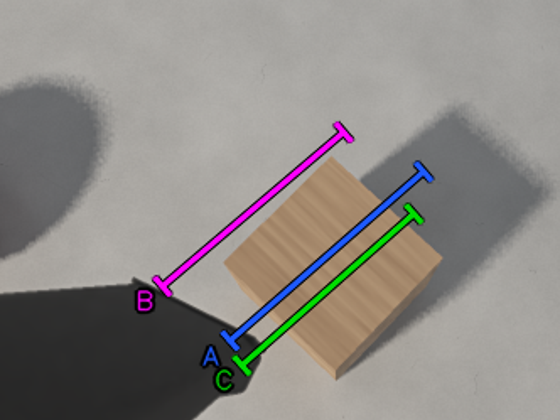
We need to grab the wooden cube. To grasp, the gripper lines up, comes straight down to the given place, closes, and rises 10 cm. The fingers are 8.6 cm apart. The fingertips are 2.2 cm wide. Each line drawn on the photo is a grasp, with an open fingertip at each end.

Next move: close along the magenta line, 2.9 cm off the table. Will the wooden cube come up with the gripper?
No.
